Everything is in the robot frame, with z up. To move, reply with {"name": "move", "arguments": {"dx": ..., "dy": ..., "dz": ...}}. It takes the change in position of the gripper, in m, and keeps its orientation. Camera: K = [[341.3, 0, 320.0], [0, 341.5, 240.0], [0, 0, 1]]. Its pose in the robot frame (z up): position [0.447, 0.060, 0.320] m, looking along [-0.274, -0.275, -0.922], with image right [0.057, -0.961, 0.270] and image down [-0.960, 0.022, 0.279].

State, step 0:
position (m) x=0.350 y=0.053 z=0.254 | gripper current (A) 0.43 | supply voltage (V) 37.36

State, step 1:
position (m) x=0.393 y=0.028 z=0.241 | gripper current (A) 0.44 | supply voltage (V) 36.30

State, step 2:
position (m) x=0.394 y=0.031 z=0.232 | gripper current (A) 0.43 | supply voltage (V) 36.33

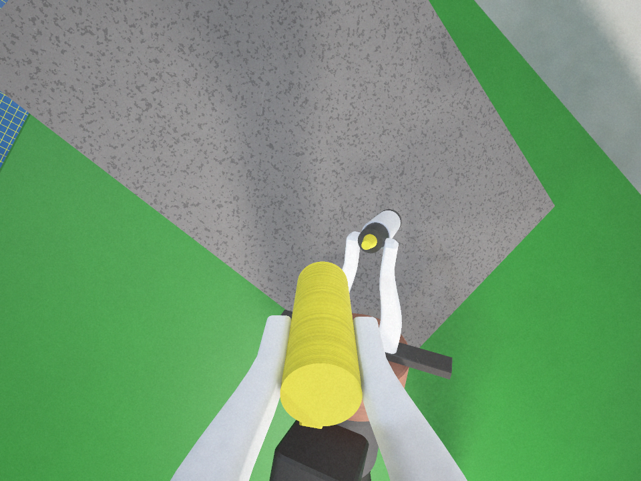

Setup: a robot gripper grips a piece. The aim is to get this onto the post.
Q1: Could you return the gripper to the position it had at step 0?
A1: {"name": "move", "arguments": {"dx": -0.044, "dy": 0.022, "dz": 0.022}}
